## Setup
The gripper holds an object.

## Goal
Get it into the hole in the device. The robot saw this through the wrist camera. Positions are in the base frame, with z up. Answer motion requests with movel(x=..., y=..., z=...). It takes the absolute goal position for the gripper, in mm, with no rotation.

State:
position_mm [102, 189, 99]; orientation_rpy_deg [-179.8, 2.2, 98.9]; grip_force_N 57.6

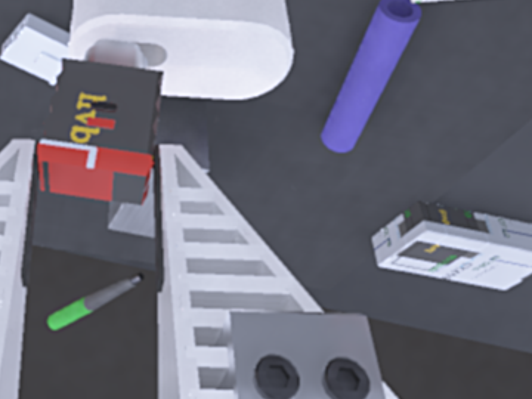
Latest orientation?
[-179.8, 2.2, 98.9]
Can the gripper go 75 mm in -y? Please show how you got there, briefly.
Now at [102, 189, 99]
Move by [0, -75, 0]
x: 102 + 0 = 102
y: 189 - 75 = 114
z: 99 + 0 = 99
Final answer: movel(x=102, y=114, z=99)
